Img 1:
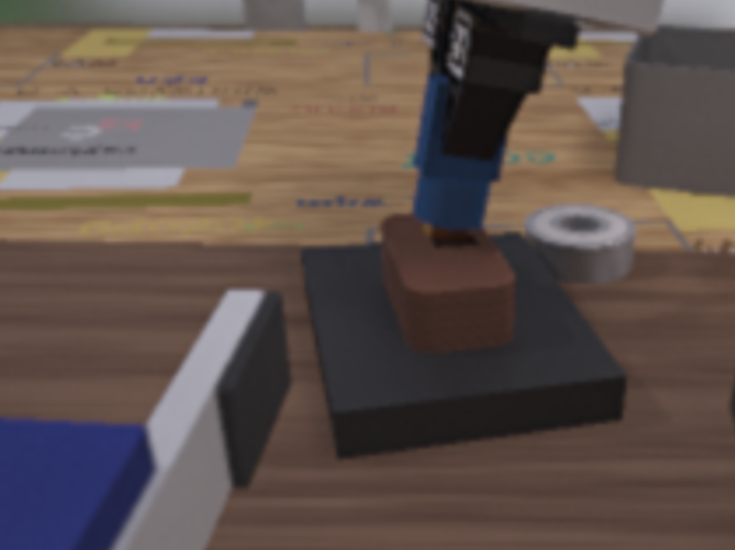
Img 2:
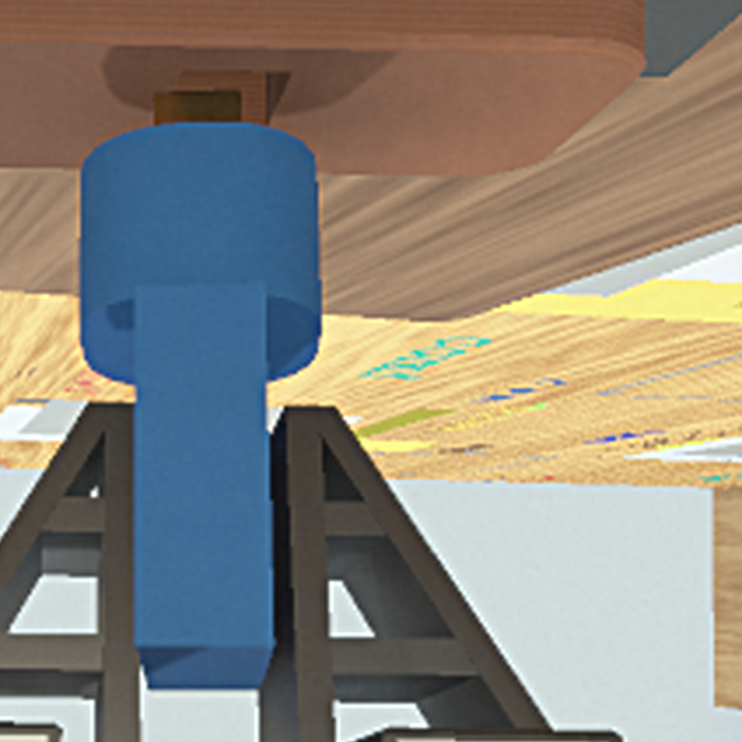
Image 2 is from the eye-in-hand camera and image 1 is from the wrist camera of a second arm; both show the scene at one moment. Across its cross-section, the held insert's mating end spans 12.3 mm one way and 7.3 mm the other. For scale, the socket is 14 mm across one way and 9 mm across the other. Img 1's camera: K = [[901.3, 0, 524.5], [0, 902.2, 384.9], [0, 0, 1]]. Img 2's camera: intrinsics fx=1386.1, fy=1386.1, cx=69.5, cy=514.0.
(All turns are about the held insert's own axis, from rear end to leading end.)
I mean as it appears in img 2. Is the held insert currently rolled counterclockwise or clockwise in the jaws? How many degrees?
6° counterclockwise
